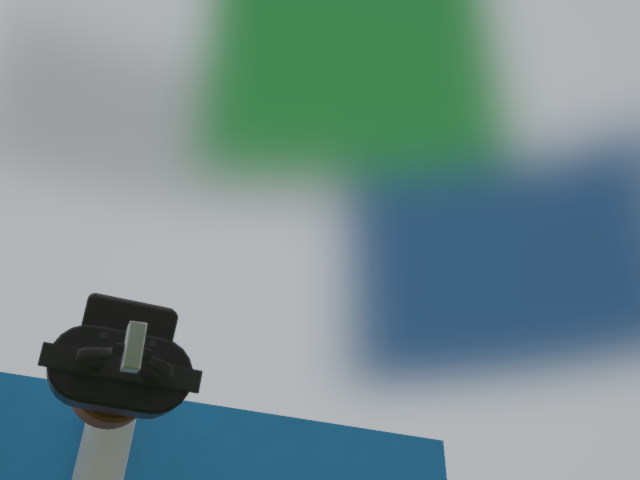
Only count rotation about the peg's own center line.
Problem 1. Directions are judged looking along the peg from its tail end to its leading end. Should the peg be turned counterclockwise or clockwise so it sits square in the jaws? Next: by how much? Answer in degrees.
Counterclockwise, 3°
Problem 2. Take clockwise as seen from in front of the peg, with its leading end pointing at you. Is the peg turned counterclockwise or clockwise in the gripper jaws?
Counterclockwise
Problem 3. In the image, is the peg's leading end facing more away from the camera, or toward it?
Toward
